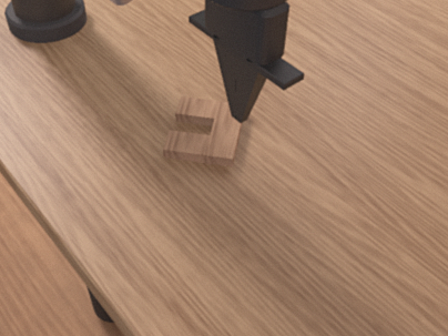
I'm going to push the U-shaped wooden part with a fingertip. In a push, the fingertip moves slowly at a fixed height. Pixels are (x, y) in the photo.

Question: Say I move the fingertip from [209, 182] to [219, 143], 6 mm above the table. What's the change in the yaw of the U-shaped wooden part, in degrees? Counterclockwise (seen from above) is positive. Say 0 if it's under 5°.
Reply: 11
